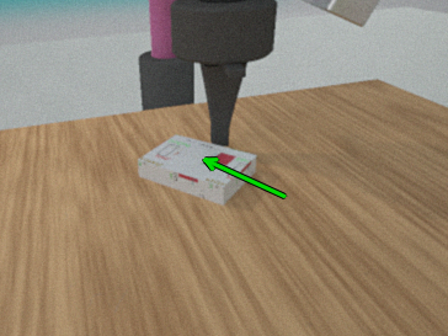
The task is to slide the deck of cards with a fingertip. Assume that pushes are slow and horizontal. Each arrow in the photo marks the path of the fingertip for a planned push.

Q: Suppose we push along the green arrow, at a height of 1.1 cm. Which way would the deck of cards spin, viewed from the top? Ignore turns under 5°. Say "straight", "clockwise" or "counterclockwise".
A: counterclockwise
